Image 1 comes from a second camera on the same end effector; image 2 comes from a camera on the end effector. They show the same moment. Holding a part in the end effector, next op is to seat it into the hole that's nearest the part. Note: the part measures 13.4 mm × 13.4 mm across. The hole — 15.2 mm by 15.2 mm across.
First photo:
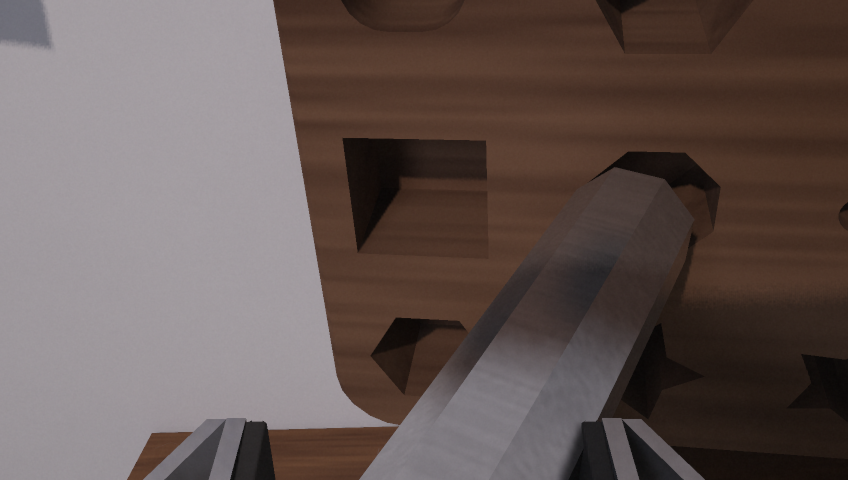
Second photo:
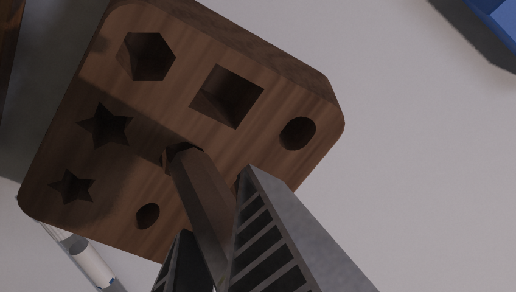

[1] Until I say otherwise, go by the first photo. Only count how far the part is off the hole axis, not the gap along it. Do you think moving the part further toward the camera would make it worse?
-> Yes
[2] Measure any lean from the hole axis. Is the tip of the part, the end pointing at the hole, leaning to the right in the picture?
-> Yes
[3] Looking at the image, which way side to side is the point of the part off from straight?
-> Right
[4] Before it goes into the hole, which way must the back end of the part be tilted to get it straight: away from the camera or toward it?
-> The back end must be tilted 7.2° away from the camera.
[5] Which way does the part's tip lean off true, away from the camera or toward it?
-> Away
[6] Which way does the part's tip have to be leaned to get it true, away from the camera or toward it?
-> Toward
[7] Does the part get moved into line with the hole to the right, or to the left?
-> right
